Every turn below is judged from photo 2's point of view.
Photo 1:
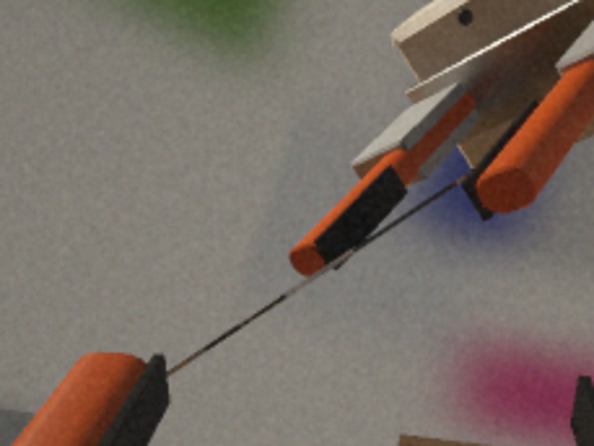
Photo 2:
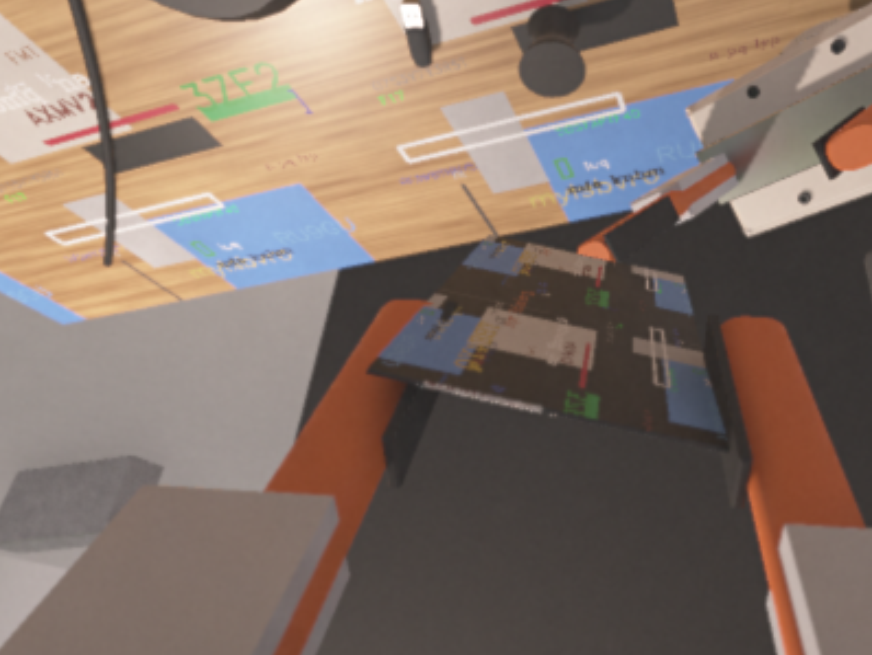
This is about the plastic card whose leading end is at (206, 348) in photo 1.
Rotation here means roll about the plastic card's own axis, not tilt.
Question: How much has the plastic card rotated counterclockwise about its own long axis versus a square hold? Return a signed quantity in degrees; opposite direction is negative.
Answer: -10

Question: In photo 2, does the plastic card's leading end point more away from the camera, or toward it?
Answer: away

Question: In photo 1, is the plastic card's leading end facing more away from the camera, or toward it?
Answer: toward

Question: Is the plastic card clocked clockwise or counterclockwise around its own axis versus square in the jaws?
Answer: clockwise
